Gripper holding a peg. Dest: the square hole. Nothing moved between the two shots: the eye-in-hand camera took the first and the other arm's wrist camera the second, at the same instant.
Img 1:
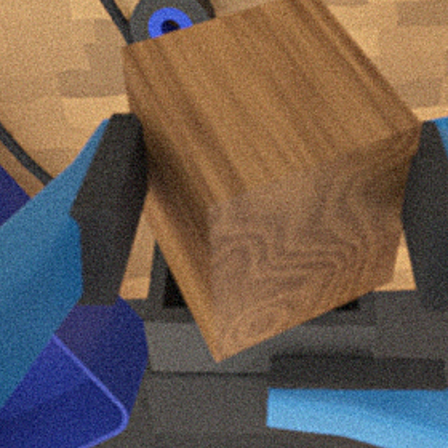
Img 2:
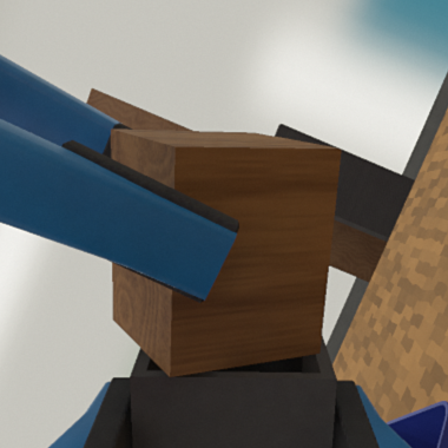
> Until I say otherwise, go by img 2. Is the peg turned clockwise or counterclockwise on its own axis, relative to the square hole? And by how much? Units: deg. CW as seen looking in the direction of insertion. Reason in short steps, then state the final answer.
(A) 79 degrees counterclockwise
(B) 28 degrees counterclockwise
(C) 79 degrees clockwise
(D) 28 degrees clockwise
Across its leading end, its midline runs from (138, 345) to (278, 327)
Matched to the square hole, that would run from (134, 331) to (289, 339)
So it's rolled about 28° counterclockwise
So: B
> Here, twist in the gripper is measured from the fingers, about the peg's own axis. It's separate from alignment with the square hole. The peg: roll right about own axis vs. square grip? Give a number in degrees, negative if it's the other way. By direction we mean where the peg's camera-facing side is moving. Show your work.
Across its leading end, its midline runs from (138, 345) to (278, 327)
Square in the fingers, that would run from (134, 331) to (289, 339)
So it's rolled about 28° right
So: 28
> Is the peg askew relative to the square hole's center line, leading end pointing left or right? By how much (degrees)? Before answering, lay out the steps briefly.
Leading end at (212, 335)
50 mm back along its center line: (220, 143)
If it were straight, that would be at (212, 142)
The difference has a component of 8.1 px right
At about 4.13 px/mm, that's 8.1 / 4.13 = 2.0 mm
Its rear end leans asin(2.0 / 50) = 2° that way, so its leading end points left
So: Left, 2 degrees
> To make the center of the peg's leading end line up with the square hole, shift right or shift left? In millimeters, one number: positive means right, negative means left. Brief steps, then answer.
Leading end at (212, 335), square hole at (234, 340)
Gap along the axis ≈ 1.2 mm
Pushed straight in, it lands at (212, 340)
Its miss has a component of 22.1 px left
Scale that way ≈ 3.73 px/mm
Offset = 22.1 / 3.73 = 5.9 mm
So: 5.9
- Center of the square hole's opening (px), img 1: (264, 225)
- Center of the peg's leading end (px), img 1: (264, 245)
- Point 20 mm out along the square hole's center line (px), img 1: (265, 172)
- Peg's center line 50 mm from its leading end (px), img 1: (266, 88)
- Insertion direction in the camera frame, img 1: [-0.05, 0.70, 0.71]
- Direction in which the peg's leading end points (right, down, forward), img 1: [-0.05, 0.73, 0.68]
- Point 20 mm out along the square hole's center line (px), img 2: (235, 268)
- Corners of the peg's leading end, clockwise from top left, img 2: (112, 319), (243, 305), (320, 353), (169, 377)
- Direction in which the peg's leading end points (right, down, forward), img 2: [-0.06, 0.94, 0.34]
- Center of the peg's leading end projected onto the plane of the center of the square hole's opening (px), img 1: (264, 248)
